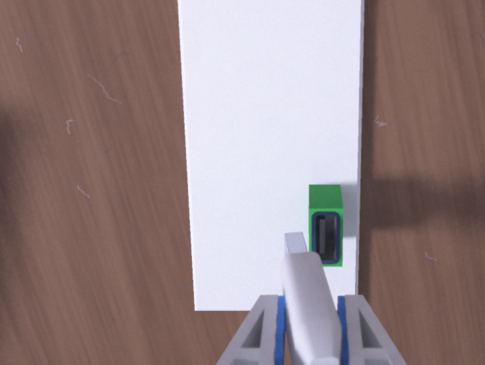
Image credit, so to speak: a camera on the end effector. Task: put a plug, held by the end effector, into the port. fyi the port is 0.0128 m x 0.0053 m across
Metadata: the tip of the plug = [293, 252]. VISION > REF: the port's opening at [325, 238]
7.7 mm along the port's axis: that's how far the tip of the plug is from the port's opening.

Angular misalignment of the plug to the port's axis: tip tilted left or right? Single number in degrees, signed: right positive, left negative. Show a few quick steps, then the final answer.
Tip at [293, 252]
30 mm back along its center line: [313, 336]
If it were straight, that would be at [289, 325]
The difference has a component of 24.1 px right
At about 5.01 px/mm, that's 24.1 / 5.01 = 4.8 mm
Its rear end leans asin(4.8 / 30) = 9° that way, so its tip points left
Answer: -9

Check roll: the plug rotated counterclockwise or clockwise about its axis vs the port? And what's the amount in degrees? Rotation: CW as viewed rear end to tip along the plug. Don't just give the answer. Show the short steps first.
Across its tip, its midline runs from [284, 253] to [302, 252]
Matched to the port, that would run from [284, 253] to [302, 252]
So it's rolled about 0°
Answer: 0°

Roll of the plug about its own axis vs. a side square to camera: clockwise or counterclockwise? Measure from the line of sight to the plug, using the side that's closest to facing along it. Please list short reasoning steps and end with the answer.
Across its tip, its midline runs from [284, 253] to [302, 252]
Square to the camera, that would run from [284, 255] to [302, 250]
So it's rolled about 11° clockwise
Answer: clockwise

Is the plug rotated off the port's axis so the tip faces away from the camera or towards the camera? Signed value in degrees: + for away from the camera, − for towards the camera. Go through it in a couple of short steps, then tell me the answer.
If it were straight, the plug would be seen about 28° from end-on
It's seen about 34° from end-on
Its rear end leans 34 - 28 = 6° away from the camera, so its tip points towards the camera
Answer: -6
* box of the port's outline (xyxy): [315, 215, 336, 260]
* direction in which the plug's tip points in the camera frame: [-0.16, -0.34, 0.93]
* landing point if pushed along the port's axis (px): [294, 238]
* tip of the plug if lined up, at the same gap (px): [326, 252]
